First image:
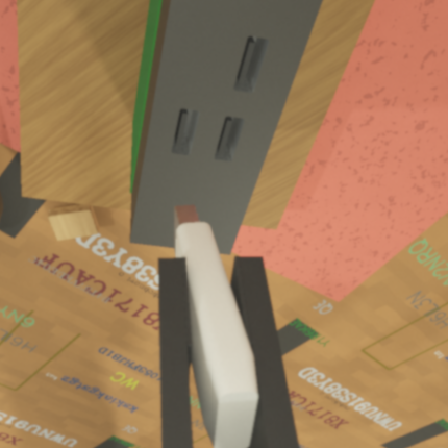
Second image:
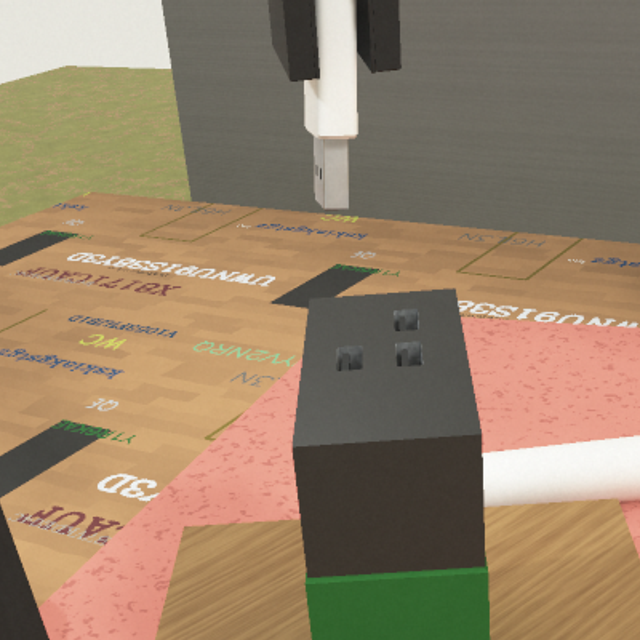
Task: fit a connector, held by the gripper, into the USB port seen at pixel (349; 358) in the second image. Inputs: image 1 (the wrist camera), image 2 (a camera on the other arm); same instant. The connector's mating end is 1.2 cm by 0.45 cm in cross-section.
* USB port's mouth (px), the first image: (185, 132)
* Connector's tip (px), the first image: (184, 227)
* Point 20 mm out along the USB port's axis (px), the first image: (189, 175)
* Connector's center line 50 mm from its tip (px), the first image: (229, 402)
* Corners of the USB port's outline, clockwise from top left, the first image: (180, 108), (200, 111), (189, 155), (170, 153)
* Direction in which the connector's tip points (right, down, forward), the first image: [-0.11, -0.66, 0.74]
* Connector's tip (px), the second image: (331, 204)
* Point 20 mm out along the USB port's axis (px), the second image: (340, 258)
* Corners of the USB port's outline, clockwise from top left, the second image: (337, 347), (362, 345), (362, 369), (335, 371)
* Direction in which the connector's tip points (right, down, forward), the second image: [0.00, 0.89, 0.46]
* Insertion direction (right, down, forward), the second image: [0.07, 0.83, 0.55]
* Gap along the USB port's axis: 31.7 mm
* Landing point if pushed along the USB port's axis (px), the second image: (346, 370)
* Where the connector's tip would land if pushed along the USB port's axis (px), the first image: (178, 154)

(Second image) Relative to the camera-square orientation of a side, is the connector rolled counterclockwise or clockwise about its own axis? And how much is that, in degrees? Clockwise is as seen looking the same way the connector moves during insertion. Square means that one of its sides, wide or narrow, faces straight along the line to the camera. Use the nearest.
Counterclockwise, 8.5°

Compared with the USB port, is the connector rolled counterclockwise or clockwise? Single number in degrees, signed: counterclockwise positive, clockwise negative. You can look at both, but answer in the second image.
+10.4

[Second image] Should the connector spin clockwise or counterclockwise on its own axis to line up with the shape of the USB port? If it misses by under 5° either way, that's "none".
Clockwise

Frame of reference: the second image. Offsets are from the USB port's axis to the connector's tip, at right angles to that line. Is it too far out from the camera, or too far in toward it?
Too far in toward the camera, 6.5 mm.

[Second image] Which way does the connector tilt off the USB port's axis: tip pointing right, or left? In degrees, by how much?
Left, 4.3°

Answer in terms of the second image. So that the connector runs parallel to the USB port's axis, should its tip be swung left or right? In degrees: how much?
Right, 4.3°

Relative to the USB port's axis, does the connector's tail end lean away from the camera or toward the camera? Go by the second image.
Away
